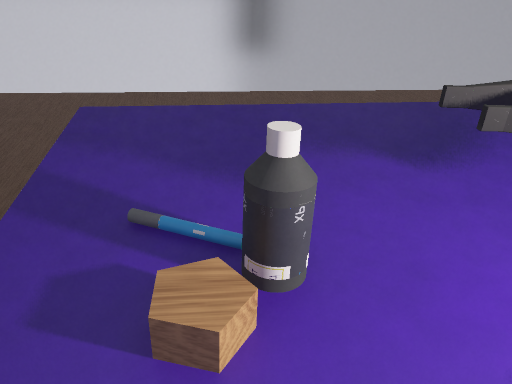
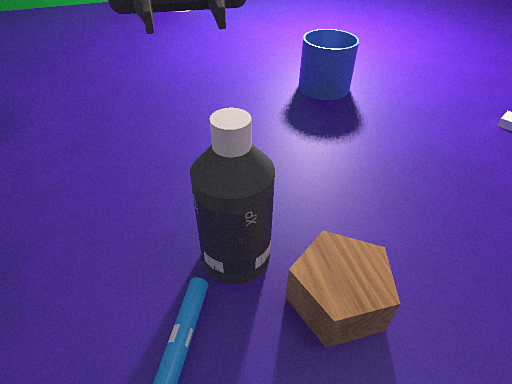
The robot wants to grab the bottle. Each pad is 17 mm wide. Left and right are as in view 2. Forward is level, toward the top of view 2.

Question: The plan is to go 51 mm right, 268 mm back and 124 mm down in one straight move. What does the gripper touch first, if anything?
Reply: The bottle
